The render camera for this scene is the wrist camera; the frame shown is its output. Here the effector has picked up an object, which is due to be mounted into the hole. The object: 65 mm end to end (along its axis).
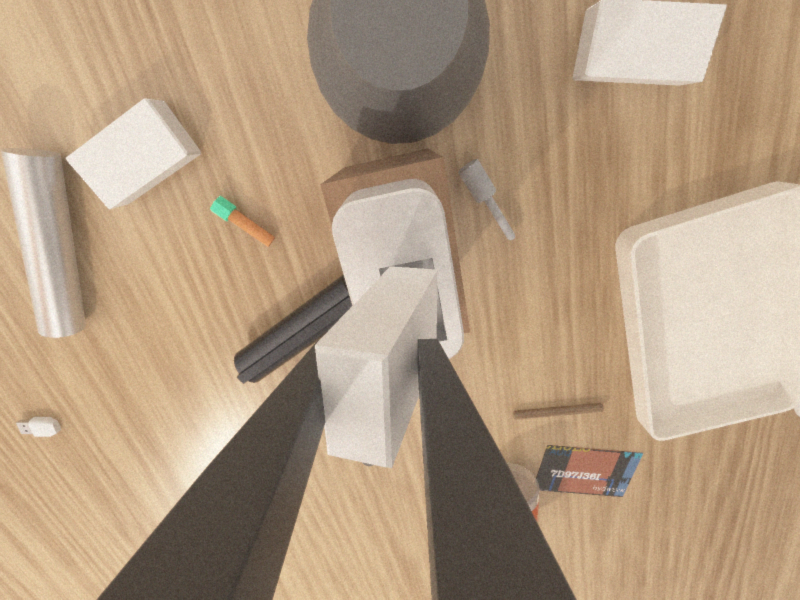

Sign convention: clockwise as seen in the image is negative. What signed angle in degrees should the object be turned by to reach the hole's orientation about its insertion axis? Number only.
10
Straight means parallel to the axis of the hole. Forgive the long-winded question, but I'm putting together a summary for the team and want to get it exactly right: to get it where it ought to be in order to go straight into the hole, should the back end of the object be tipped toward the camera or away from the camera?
Away
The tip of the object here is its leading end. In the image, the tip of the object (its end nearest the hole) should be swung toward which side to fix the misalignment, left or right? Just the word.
left
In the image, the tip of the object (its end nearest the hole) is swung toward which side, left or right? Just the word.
right
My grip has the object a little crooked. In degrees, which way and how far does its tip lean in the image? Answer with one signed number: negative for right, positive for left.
-16°
